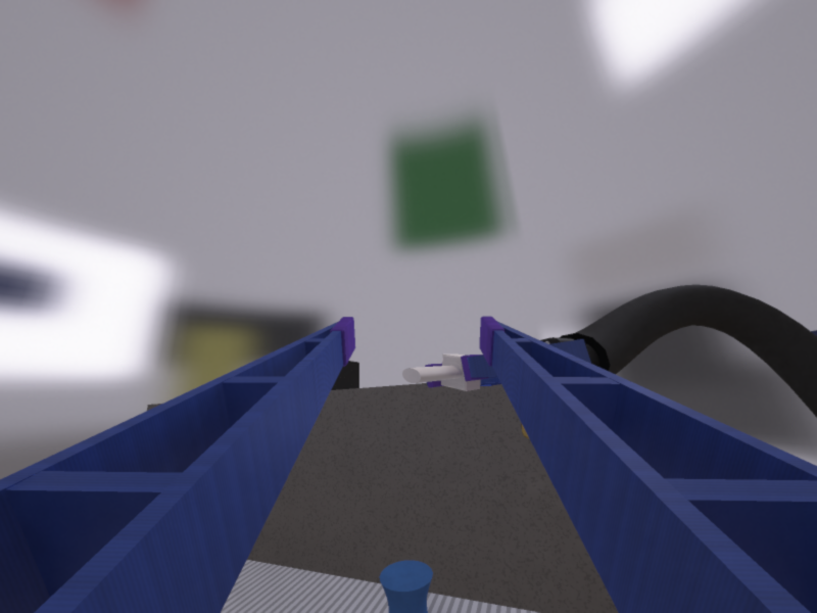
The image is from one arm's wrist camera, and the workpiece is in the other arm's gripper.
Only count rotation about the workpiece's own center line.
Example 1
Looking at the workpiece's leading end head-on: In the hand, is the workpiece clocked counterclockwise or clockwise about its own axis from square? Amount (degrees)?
clockwise, 18°
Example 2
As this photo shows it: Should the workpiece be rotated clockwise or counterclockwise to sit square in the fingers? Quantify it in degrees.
counterclockwise, 18°
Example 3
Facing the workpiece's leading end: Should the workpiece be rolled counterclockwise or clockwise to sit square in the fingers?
counterclockwise
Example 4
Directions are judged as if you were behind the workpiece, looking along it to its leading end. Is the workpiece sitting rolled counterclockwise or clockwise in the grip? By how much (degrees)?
counterclockwise, 18°
